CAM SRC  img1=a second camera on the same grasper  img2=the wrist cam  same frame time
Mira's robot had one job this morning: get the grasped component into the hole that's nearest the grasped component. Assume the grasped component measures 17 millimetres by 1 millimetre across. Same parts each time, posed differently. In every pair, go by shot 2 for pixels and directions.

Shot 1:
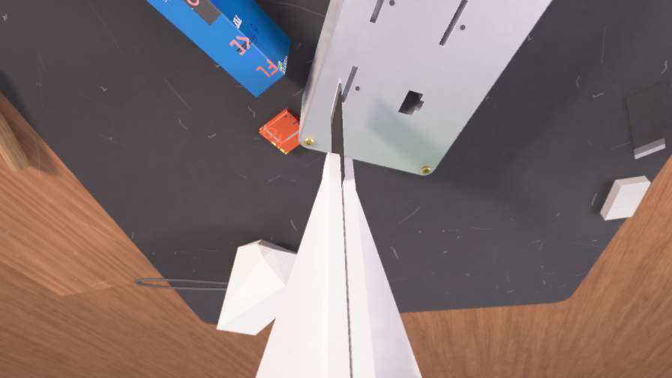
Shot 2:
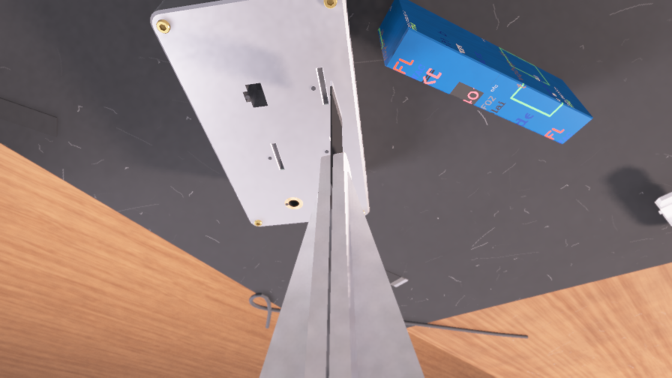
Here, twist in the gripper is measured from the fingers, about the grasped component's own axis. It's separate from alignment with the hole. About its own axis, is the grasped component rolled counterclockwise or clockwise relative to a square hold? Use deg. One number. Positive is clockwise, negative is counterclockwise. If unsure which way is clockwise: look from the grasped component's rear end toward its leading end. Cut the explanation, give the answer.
0
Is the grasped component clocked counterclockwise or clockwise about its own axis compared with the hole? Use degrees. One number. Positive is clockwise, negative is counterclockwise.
-6
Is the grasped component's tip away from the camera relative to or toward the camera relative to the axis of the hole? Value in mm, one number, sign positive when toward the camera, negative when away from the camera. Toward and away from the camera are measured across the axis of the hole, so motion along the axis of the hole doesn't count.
+1.3
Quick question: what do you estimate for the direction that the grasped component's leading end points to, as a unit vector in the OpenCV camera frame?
[-0.01, -0.73, 0.68]

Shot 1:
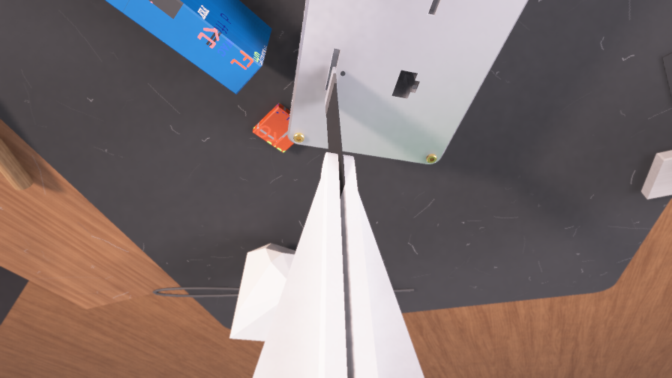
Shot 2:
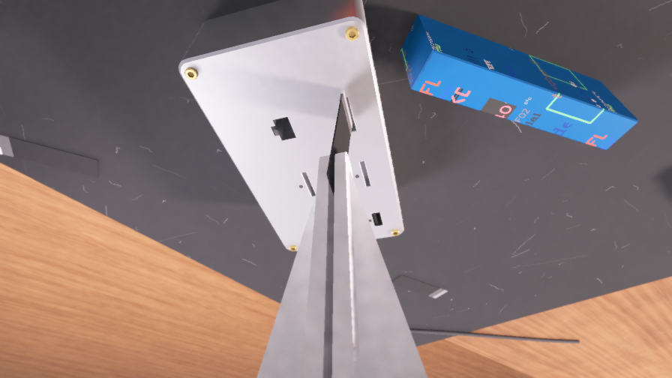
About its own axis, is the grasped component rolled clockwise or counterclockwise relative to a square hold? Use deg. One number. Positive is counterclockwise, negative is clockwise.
0
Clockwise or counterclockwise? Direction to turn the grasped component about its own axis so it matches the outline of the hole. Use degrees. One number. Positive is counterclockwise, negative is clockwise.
0
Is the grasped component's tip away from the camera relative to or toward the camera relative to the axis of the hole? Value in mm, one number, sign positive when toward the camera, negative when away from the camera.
+5.1
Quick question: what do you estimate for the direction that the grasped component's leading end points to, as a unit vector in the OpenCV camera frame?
[0.09, -0.65, 0.76]

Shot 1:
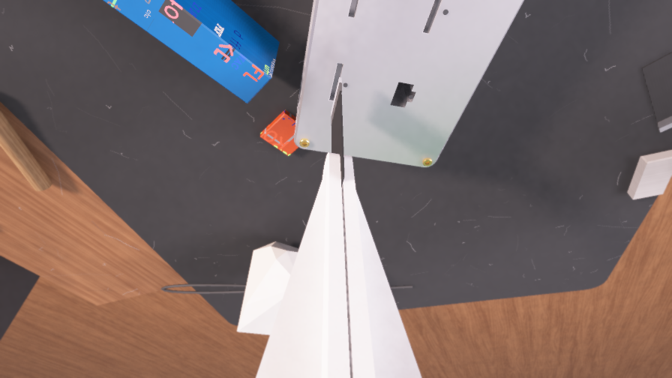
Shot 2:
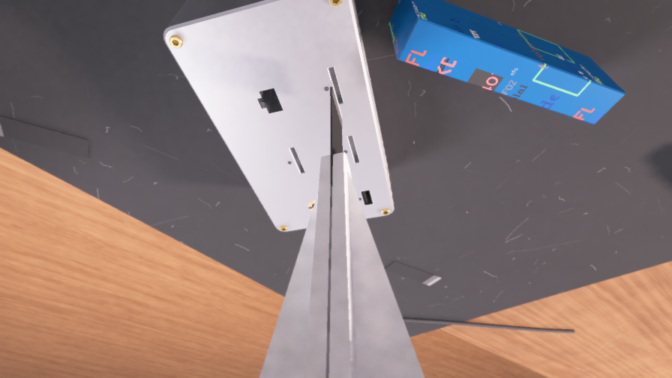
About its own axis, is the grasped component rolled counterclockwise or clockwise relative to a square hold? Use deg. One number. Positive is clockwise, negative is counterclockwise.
0
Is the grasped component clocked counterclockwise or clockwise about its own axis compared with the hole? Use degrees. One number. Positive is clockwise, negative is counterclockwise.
0
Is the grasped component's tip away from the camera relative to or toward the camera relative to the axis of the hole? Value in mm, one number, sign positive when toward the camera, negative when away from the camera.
0.0
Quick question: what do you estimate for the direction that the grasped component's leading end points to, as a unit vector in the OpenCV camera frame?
[-0.01, -0.72, 0.69]
